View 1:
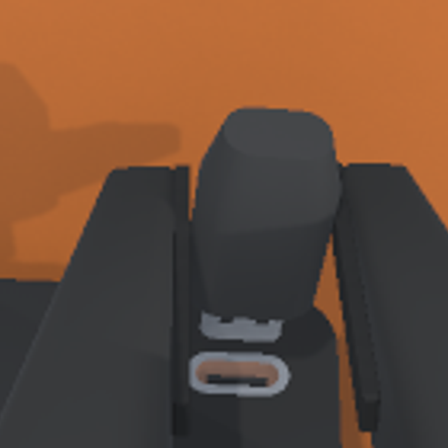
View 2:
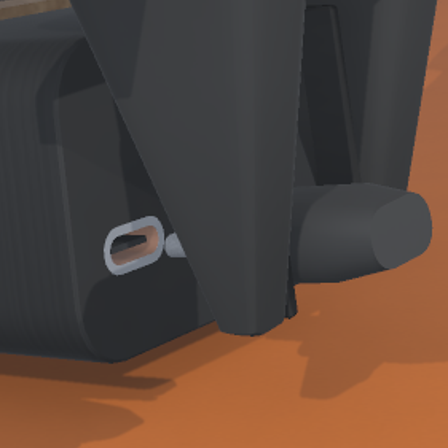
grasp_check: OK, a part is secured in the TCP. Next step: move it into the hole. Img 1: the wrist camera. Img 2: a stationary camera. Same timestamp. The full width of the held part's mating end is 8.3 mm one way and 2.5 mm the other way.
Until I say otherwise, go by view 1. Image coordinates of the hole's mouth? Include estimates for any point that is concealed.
[237, 373]
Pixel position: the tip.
[239, 331]
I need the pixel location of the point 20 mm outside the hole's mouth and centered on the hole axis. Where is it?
[239, 233]
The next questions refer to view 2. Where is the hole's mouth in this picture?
[134, 245]
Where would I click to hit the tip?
[188, 238]
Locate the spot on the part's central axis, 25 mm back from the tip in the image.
[373, 231]
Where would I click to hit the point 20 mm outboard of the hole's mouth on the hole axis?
[287, 251]
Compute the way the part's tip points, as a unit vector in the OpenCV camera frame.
[-0.70, 0.08, 0.71]
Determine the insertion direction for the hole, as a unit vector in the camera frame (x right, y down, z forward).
[-0.79, 0.01, 0.61]
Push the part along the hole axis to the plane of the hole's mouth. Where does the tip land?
[132, 235]
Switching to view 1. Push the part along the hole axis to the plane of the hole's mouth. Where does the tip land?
[239, 382]
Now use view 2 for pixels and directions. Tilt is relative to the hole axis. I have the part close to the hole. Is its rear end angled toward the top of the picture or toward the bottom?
Top
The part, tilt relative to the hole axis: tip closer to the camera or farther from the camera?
Farther
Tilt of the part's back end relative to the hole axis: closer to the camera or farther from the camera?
Closer
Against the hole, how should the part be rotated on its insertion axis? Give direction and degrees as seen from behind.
Clockwise 5°
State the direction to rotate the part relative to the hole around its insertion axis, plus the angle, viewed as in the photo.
clockwise, 5°
